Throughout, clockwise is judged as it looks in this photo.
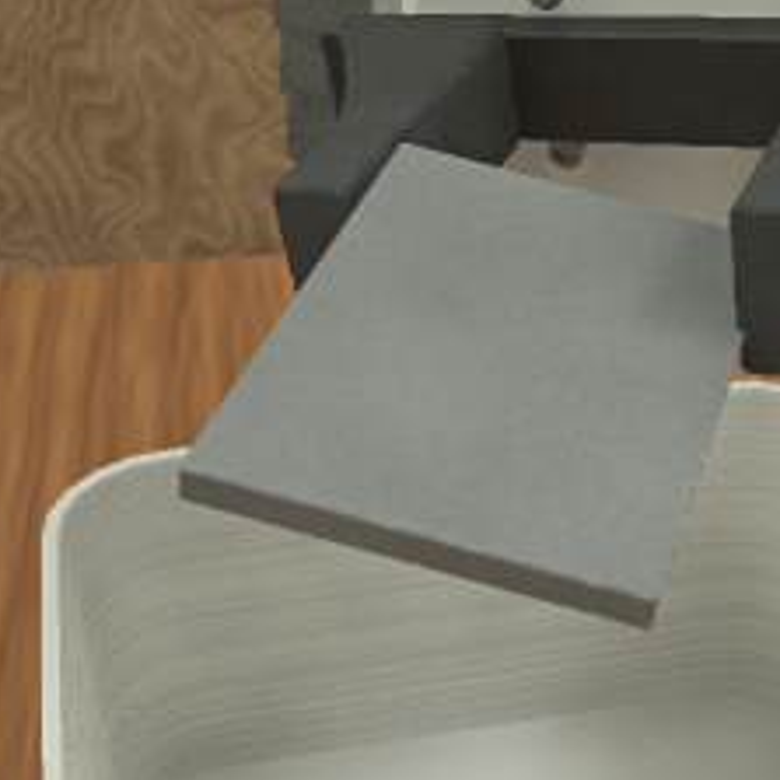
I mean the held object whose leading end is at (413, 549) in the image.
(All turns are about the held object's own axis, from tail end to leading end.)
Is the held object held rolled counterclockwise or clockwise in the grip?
clockwise
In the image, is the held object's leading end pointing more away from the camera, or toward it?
toward
